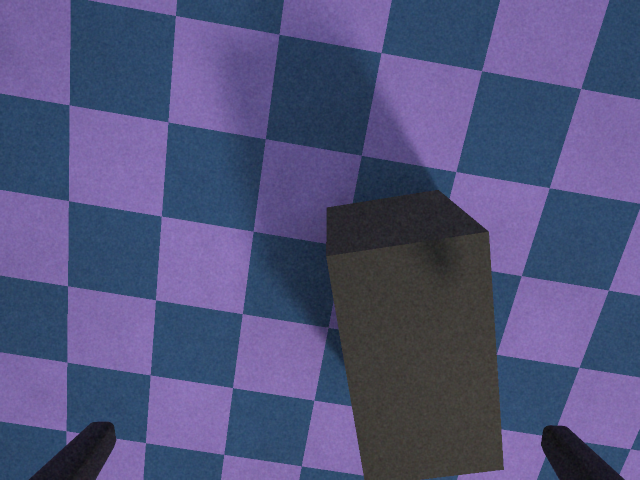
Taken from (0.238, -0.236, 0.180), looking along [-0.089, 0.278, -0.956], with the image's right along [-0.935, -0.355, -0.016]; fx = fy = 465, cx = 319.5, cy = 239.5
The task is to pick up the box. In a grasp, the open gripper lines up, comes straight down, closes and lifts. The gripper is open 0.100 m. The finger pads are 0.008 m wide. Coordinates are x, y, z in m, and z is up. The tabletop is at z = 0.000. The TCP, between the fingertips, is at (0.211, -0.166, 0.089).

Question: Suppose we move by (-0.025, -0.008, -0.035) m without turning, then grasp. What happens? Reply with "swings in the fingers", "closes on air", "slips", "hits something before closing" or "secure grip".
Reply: secure grip

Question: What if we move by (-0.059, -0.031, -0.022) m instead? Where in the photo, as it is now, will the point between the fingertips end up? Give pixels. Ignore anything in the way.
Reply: (569, 358)

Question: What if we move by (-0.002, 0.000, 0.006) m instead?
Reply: (335, 456)

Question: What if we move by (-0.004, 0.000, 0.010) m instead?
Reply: (345, 473)
